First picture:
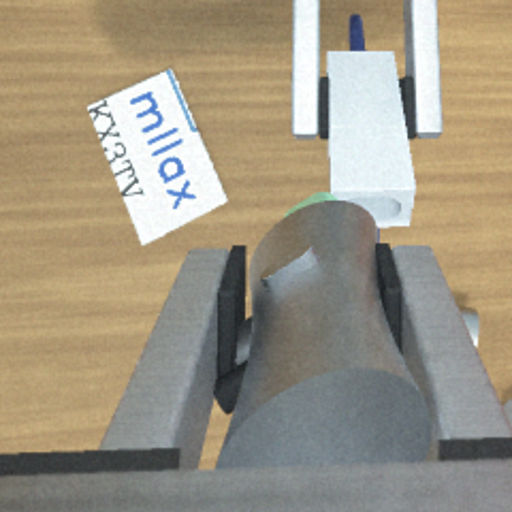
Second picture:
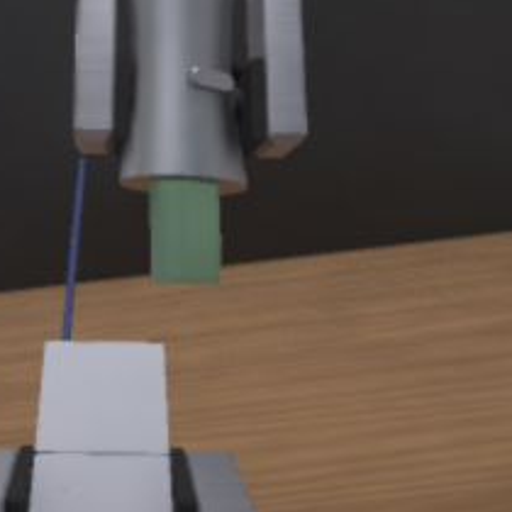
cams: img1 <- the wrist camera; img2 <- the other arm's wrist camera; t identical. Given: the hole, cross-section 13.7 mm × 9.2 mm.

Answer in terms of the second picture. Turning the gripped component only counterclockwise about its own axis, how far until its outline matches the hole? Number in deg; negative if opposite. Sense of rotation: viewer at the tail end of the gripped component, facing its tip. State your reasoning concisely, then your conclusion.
Across its tip, its midline runs from (157, 282) to (213, 284)
Matched to the hole, that would run from (151, 283) to (221, 283)
So it's rolled about 31° counterclockwise
Answer: -31

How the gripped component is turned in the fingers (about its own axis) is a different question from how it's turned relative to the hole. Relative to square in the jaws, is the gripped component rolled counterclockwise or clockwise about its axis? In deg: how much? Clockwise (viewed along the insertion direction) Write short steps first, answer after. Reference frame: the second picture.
Across its tip, its midline runs from (157, 282) to (213, 284)
Square in the fingers, that would run from (151, 283) to (221, 283)
So it's rolled about 31° counterclockwise
Answer: counterclockwise, 31°

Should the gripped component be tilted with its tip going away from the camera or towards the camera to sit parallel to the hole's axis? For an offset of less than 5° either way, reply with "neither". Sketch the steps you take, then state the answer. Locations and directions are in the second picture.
Tip at (186, 283)
50 mm back along its center line: (180, 11)
If it were straight, that would be at (170, 98)
The difference has a component of 110.0 px towards the camera
At about 3.98 px/mm, that's 110.0 / 3.98 = 27.6 mm
Its tail end leans asin(27.6 / 50) = 34° that way, so its tip points away from the camera
Answer: towards

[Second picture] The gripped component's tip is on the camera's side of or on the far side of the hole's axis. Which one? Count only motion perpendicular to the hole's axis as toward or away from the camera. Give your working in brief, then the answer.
The second picture: tip at (186, 283), hole at (104, 364)
The first picture: tip at (312, 216), hole at (371, 209)
Let g be the gap along the axis, d the offset away from the second picture's camera, and s the offset to the right in the second picture
s ≈ 14.3 mm
In the second picture it looks 13.1 mm out along the axis: 0.87 g - 0.49 d + 0.03 s = 13.1
In the first picture it looks 0.4 mm out along the axis: 0.83 g + 0.55 d - 0.1 s = 0.4
Solving: g = 8.9 mm, d = -10.1 mm
Answer: camera's side
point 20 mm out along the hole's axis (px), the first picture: (379, 297)
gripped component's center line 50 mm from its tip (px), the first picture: (318, 387)
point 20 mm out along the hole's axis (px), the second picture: (106, 268)
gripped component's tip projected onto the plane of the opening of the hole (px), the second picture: (190, 330)
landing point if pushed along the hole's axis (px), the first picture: (312, 179)
